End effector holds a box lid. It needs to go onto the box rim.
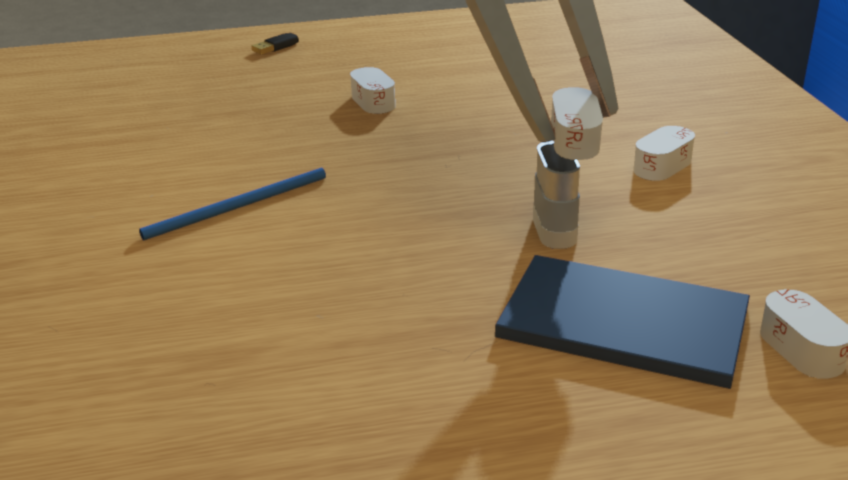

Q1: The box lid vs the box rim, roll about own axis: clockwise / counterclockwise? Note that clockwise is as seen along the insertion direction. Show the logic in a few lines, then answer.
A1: Across its bottom, its midline runs from [552, 138] to [596, 138]
Matched to the box rim, that would run from [552, 139] to [596, 136]
So it's rolled about 6° clockwise
So: clockwise

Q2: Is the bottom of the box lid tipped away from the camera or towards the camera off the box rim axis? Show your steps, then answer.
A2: If it were straight, the box lid would be seen about 65° from end-on
It's seen about 60° from end-on
Its tail end leans 65 - 60 = 5° towards the camera, so its bottom points away from the camera
So: away

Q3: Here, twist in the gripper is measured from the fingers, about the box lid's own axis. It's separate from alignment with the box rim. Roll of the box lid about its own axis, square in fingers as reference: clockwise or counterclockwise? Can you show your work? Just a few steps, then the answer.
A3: Across its bottom, its midline runs from [552, 138] to [596, 138]
Square in the fingers, that would run from [555, 143] to [593, 133]
So it's rolled about 24° clockwise
So: clockwise

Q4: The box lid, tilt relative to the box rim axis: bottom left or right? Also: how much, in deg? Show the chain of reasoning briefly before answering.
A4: Bottom at [574, 138]
10 mm back along its center line: [576, 119]
If it were straight, that would be at [575, 119]
The difference has a component of 0.4 px right
At about 2.14 px/mm, that's 0.4 / 2.14 = 0.2 mm
Its tail end leans asin(0.2 / 10) = 1° that way, so its bottom points left
So: 1° left

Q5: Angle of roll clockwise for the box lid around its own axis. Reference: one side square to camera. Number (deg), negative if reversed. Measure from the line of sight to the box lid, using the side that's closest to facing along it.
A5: -9
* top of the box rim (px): [558, 157]
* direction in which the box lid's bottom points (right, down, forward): [0.02, 0.80, 0.60]
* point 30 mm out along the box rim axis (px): [561, 99]
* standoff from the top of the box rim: 10.2 mm
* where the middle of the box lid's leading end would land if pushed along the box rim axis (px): [573, 157]
